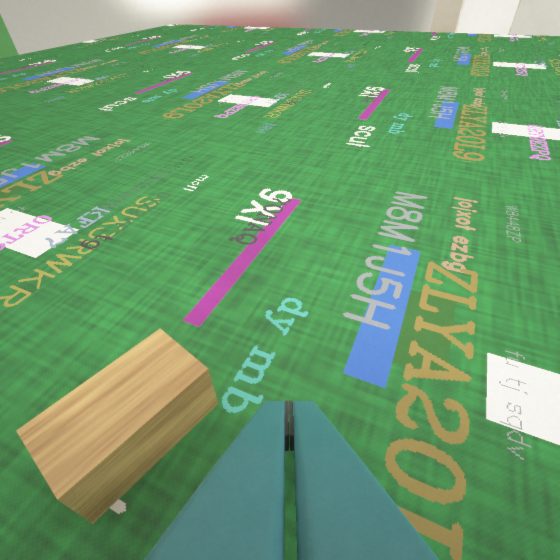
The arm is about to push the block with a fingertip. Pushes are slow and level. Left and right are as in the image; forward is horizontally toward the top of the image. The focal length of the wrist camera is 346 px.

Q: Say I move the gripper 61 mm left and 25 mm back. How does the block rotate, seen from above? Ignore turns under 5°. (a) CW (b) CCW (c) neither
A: a

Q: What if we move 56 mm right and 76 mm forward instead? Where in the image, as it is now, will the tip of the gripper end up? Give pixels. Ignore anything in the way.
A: (399, 261)

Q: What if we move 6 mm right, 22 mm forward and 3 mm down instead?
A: (302, 357)

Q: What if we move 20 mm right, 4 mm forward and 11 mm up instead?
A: (350, 378)

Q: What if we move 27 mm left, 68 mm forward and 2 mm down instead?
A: (230, 276)
